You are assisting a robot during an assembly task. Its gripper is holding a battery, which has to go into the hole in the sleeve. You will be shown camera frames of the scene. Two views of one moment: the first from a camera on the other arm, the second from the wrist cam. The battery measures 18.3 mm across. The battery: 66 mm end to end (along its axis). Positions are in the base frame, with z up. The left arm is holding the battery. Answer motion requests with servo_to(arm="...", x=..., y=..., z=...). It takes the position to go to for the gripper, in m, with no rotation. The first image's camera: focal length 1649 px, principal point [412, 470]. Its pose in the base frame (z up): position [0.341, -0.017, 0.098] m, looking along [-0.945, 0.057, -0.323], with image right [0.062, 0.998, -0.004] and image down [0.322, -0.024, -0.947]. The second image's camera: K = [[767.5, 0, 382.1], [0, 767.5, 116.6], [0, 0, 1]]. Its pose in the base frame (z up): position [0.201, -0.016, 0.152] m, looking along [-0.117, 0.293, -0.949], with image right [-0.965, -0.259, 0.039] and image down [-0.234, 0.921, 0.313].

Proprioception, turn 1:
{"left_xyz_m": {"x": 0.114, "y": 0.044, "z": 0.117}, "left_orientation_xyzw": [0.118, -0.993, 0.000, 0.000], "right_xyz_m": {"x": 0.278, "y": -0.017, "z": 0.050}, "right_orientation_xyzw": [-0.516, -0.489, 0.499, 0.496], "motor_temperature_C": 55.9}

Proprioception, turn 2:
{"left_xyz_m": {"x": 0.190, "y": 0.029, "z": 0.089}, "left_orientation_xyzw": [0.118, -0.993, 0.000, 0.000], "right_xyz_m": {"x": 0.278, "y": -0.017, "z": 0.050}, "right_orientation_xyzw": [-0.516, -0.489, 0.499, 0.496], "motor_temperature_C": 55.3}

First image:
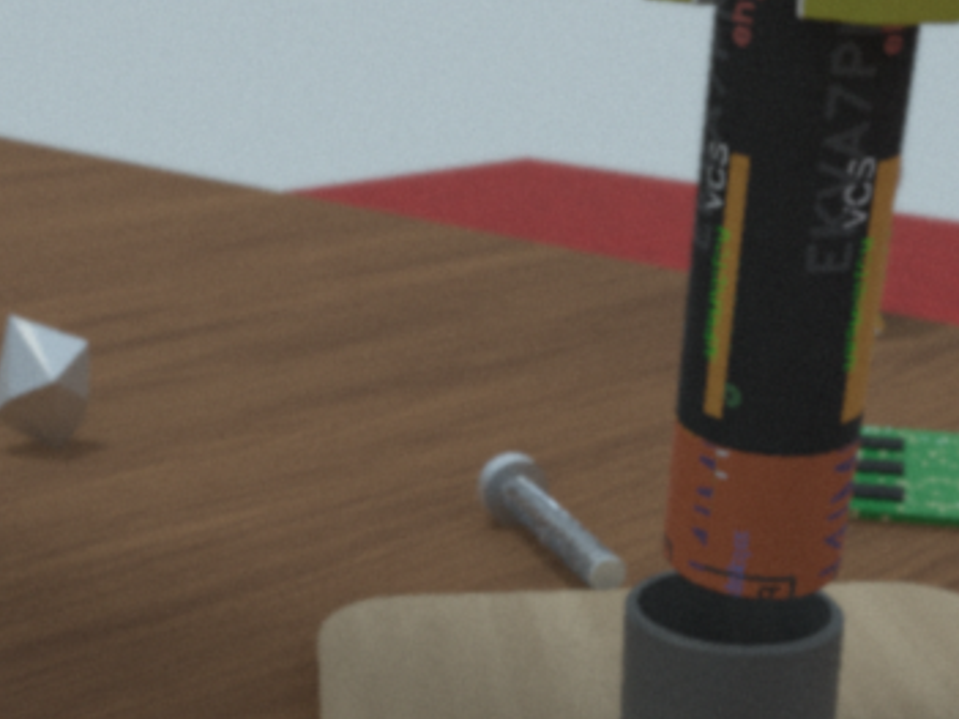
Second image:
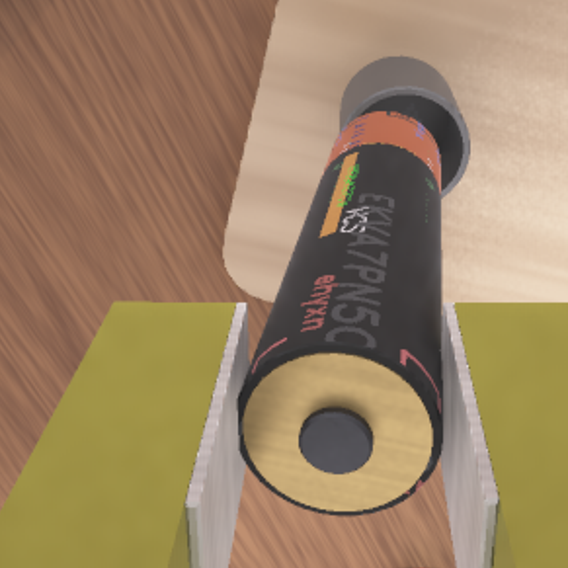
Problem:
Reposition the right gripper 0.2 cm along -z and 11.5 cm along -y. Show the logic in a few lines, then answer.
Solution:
Now at {"x": 0.278, "y": -0.017, "z": 0.050}
Move by {"x": 0.000, "y": -0.115, "z": -0.002}
x: 0.278 + 0.000 = 0.278
y: -0.017 - 0.115 = -0.132
z: 0.050 - 0.002 = 0.048
Answer: servo_to(arm="right", x=0.278, y=-0.132, z=0.048)
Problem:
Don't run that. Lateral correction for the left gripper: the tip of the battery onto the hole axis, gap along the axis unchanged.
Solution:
servo_to(arm="left", x=0.186, y=0.029, z=0.089)
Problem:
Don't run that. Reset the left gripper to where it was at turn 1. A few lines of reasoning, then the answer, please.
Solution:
Now at {"x": 0.190, "y": 0.029, "z": 0.089}
Move by {"x": -0.076, "y": 0.015, "z": 0.028}
x: 0.190 - 0.076 = 0.114
y: 0.029 + 0.015 = 0.044
z: 0.089 + 0.028 = 0.117
Answer: servo_to(arm="left", x=0.114, y=0.044, z=0.117)
